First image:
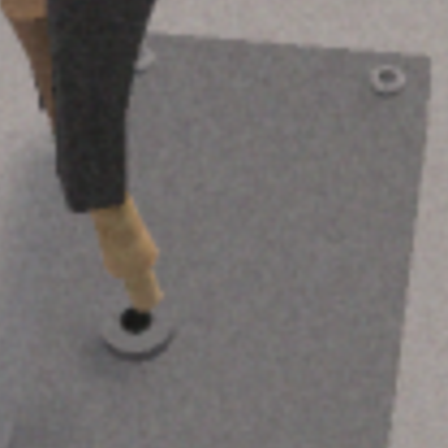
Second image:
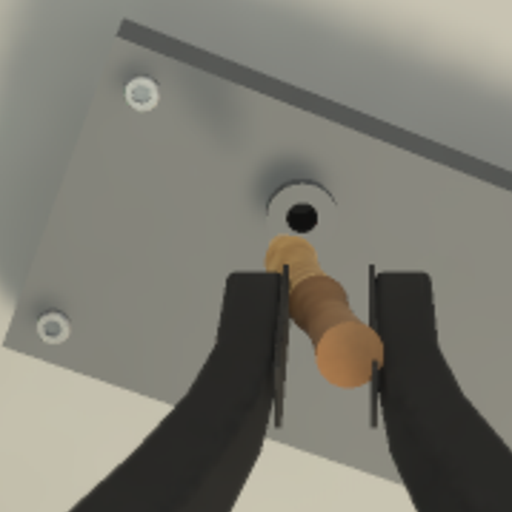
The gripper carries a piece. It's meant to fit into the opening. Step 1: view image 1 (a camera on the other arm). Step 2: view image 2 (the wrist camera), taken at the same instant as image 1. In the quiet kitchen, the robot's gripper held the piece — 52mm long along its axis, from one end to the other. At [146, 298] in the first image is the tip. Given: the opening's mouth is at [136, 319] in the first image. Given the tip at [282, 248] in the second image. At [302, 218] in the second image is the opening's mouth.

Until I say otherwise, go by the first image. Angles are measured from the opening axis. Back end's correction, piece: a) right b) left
a
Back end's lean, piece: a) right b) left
b
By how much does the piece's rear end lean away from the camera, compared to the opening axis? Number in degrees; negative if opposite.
+5
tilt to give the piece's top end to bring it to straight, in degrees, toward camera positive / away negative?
+5°
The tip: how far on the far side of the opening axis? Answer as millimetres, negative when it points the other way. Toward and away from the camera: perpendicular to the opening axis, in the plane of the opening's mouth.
-2.6
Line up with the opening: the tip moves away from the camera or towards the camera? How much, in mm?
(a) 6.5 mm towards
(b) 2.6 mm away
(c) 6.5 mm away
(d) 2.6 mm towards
b
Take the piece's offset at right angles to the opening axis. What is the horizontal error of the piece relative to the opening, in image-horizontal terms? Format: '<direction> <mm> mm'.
right 1.6 mm
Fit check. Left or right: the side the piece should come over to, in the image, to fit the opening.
Left
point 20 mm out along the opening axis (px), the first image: [120, 227]
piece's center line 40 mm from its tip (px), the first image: [60, 75]
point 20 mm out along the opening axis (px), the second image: [308, 267]
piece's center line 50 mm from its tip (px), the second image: [346, 349]
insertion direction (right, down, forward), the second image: [-0.07, -0.36, 0.93]
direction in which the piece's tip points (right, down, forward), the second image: [-0.16, -0.24, 0.96]
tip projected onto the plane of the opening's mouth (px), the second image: [281, 228]
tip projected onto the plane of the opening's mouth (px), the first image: [152, 335]
